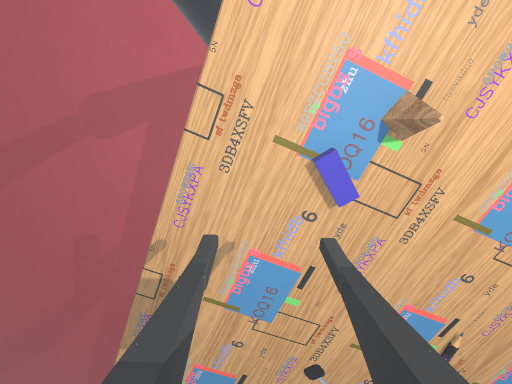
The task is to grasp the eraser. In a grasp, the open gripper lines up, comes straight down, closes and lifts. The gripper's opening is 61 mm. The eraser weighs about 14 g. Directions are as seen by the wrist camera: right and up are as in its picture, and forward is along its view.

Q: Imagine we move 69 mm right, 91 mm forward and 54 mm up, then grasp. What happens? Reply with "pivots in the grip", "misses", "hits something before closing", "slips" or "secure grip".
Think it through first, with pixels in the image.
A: Open fingertips: (302, 167) and (361, 169)
Their height above the table: 10 mm
Way in: clear.
The fingers overlap it by 3 mm from their tips.
Width at the pads: 31 mm
Once gripped, the pads press on it about 15° from head-on.
Weight: about 14 g
Center of mass: (335, 178), 14 mm horizontally from the middle of where it's gripped
The pads can hold that.
Answer: secure grip

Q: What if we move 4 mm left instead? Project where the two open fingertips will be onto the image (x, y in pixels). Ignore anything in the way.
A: (211, 240) and (312, 243)

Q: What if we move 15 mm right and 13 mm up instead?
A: (244, 218) and (344, 221)

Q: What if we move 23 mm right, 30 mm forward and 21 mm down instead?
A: (256, 259) and (338, 261)

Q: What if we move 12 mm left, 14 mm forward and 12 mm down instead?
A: (203, 254) and (295, 256)

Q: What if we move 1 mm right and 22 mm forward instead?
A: (225, 233) and (312, 235)

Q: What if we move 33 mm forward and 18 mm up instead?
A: (225, 207) and (306, 209)

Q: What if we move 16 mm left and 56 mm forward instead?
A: (211, 225) and (282, 227)

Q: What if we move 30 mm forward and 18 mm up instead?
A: (225, 206) and (307, 208)
